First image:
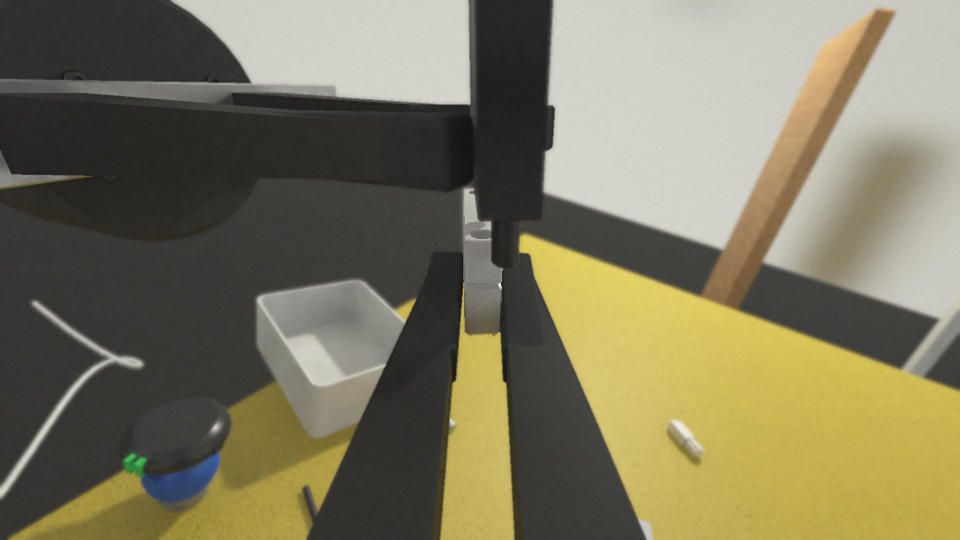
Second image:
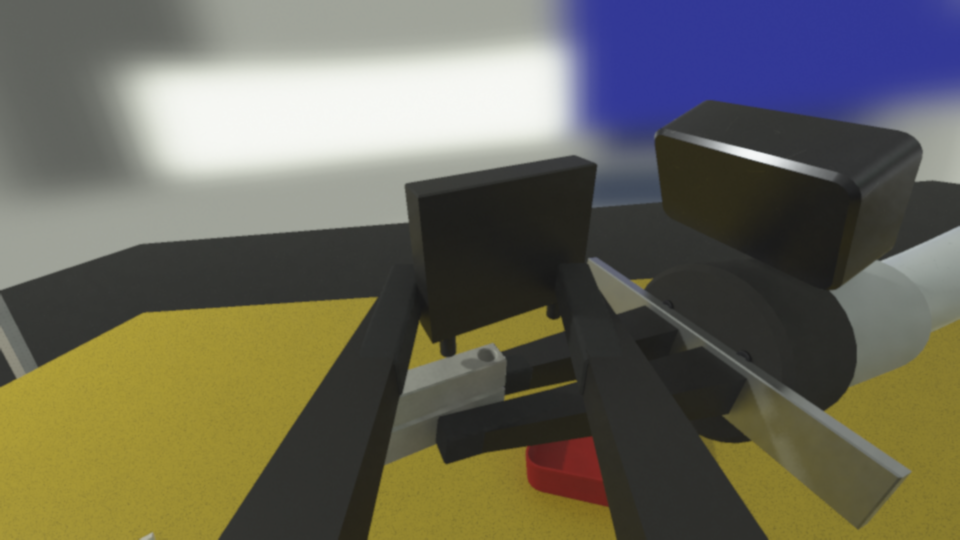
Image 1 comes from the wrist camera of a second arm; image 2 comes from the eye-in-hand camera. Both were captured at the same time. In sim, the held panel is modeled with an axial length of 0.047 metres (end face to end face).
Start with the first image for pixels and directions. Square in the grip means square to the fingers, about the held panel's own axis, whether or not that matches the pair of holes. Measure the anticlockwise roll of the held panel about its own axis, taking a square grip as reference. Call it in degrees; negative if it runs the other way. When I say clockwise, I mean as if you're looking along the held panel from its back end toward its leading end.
28
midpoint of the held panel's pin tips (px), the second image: (503, 333)
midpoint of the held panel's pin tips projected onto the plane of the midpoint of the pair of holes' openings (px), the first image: (496, 245)
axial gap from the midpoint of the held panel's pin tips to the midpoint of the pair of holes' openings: 3.2 mm
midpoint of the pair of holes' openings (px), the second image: (429, 373)
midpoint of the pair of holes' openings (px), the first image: (479, 209)
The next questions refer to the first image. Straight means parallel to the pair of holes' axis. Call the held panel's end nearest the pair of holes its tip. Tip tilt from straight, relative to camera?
2° toward the camera.
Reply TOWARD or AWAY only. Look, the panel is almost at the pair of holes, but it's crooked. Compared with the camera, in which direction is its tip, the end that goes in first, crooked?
TOWARD
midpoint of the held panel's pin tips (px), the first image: (496, 230)
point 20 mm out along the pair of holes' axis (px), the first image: (479, 125)
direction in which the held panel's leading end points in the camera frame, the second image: [0.01, 0.86, 0.51]
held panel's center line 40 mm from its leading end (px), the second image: (506, 201)
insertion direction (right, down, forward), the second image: [-0.02, 0.88, 0.48]
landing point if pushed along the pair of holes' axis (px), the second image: (503, 342)
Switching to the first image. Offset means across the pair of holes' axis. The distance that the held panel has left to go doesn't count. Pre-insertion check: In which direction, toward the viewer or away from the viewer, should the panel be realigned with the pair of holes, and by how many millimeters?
Away from the viewer, 23.2 mm
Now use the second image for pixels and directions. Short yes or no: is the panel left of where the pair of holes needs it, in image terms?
No
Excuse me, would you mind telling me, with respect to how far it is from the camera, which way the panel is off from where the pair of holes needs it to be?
Too far from the camera
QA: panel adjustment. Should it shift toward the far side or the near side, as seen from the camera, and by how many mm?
Near side, 12.1 mm
